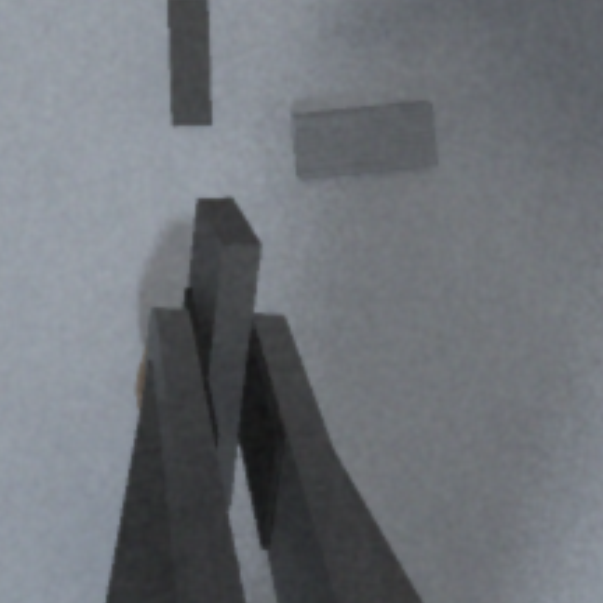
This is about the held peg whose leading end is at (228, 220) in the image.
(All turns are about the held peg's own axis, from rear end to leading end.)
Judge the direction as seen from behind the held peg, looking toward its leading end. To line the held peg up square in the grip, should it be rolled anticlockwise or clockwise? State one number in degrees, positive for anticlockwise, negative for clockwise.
8.9

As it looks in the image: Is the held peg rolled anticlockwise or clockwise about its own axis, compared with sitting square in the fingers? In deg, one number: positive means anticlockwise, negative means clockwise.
8.9
